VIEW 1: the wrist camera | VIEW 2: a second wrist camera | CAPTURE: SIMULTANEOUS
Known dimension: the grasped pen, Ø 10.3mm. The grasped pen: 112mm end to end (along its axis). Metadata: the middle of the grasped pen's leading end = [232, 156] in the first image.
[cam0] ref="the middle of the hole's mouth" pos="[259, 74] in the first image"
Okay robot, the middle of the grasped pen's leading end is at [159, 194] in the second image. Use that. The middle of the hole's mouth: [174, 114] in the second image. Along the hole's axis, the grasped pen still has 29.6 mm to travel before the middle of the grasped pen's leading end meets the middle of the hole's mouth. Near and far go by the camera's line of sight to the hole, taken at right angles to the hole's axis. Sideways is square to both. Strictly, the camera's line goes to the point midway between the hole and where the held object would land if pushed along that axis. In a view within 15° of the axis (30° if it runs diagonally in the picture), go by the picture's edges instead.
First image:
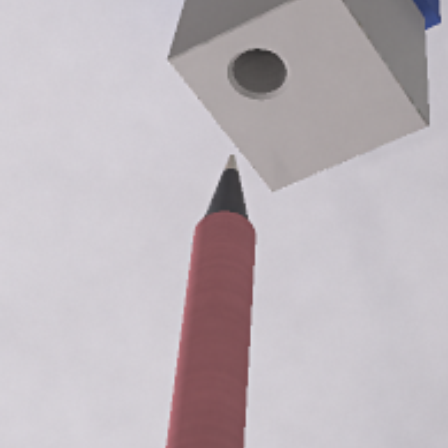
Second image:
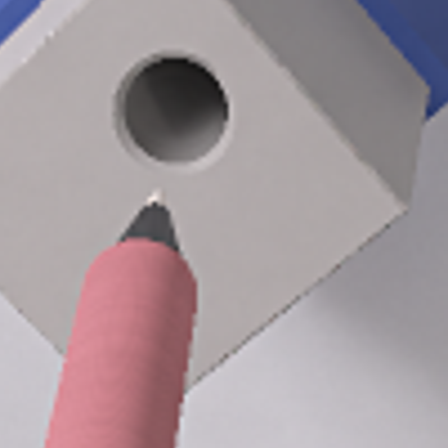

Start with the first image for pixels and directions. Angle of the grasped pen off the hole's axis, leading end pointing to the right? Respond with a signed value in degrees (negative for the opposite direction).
-3

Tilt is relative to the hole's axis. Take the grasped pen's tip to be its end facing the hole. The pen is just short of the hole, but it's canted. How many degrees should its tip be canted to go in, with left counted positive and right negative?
-3°

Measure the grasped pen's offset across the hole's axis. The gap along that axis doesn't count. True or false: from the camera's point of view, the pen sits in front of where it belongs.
True

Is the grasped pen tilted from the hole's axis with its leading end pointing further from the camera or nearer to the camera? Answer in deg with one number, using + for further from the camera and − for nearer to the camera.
4
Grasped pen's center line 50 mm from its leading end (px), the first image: [211, 376]
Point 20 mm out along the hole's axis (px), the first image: [248, 137]
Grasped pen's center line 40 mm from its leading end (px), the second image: [119, 399]
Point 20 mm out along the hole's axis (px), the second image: [144, 182]
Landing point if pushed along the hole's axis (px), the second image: [201, 92]
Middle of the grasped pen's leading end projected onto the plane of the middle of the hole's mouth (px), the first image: [250, 60]

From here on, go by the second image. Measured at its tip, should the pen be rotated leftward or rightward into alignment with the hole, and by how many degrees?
Rightward, 5°

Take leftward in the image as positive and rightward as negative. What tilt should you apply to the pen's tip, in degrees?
-5°
